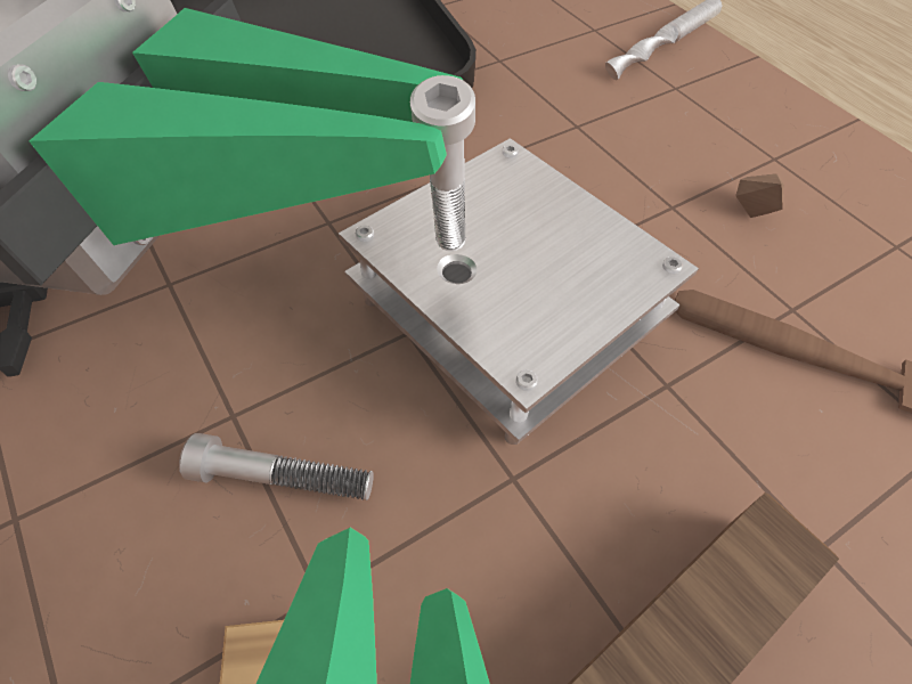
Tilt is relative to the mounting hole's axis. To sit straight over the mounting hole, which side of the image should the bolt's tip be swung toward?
Left

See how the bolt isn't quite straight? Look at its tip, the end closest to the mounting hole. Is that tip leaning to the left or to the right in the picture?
Right

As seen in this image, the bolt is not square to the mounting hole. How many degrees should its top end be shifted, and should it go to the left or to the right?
3 degrees, to the right

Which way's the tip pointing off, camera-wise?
Away from the camera.

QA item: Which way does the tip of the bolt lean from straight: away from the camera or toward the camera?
The tip leans 13° away from the camera.

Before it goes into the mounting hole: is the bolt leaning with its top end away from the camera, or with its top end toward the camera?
toward

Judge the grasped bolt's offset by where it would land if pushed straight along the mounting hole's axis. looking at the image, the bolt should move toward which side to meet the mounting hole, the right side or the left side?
the right side

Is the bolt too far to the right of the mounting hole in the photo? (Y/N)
N

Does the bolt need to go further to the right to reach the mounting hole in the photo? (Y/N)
Y

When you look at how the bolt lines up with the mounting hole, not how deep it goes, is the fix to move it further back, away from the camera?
Yes

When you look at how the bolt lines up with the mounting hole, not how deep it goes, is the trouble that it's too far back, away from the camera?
No

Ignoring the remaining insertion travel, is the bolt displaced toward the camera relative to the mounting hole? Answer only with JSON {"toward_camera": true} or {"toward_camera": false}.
{"toward_camera": true}
